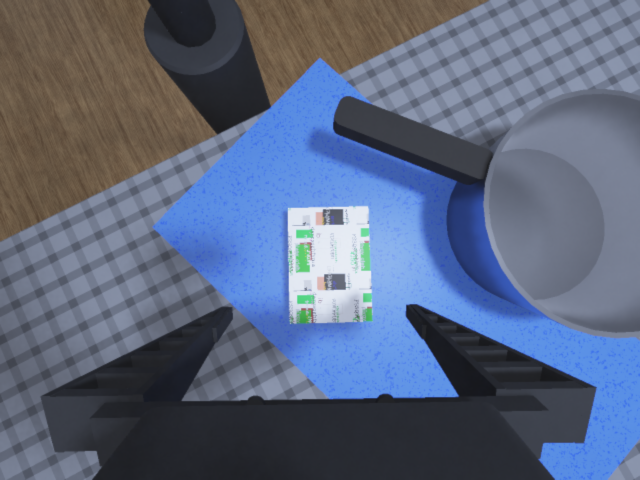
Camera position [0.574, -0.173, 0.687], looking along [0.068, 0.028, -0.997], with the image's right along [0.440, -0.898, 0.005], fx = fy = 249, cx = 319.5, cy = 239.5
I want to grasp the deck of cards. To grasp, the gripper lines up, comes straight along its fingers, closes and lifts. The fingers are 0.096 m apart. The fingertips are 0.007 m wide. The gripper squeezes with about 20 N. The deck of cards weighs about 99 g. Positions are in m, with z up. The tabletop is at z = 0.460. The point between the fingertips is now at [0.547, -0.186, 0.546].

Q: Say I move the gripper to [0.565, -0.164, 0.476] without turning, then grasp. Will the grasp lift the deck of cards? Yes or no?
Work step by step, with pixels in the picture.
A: Open fingertips: [247, 264] and [361, 262]
Their height above the table: 0.016 m
Way in: a finger hits the deck of cards at [364, 267].
Answer: No

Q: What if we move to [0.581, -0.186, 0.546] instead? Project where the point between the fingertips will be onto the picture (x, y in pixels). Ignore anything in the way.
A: [345, 257]

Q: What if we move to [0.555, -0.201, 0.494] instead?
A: [341, 296]

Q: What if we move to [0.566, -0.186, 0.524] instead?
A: [332, 277]

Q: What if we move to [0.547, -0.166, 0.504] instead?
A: [294, 287]

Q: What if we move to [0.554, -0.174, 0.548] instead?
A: [304, 291]

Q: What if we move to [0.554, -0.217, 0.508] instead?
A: [363, 311]

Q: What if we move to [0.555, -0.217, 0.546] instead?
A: [376, 323]

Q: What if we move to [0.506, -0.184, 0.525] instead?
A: [287, 362]
